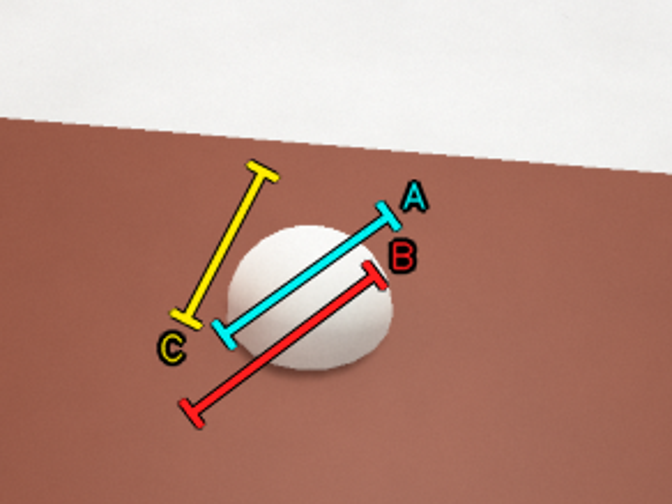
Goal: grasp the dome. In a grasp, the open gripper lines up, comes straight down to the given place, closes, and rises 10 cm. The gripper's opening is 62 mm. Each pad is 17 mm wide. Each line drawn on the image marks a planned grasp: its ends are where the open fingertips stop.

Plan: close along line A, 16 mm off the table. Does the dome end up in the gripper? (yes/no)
no
